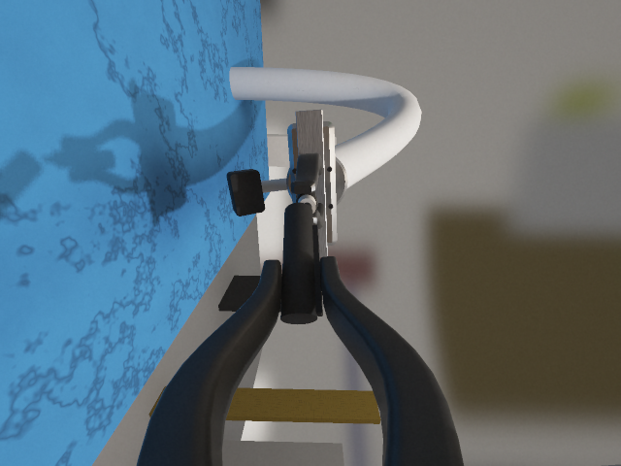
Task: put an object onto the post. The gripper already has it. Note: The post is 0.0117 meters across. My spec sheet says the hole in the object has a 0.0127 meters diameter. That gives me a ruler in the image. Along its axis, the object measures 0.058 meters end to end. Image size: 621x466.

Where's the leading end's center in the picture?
(298,211)
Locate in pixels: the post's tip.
(307,210)
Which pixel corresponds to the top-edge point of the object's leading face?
(298,202)
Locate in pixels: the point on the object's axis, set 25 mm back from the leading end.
(298,251)
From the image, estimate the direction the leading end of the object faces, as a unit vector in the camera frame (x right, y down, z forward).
[-0.03, -0.82, 0.58]
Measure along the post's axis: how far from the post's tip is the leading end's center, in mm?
Hard to tell when looking along the axis: probably 0 to 8 mm. A look from the side would help.
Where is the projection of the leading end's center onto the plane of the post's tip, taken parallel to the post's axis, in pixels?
(298,209)
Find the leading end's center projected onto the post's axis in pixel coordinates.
(307,211)
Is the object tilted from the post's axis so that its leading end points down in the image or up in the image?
up
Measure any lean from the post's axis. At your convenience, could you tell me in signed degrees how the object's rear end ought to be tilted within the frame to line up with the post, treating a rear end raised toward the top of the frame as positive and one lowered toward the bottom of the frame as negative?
+38.7°
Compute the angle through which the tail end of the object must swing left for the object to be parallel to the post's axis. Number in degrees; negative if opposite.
+0.6
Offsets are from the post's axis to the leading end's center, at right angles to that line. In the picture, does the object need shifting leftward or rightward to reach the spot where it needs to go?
It needs shifting rightward.
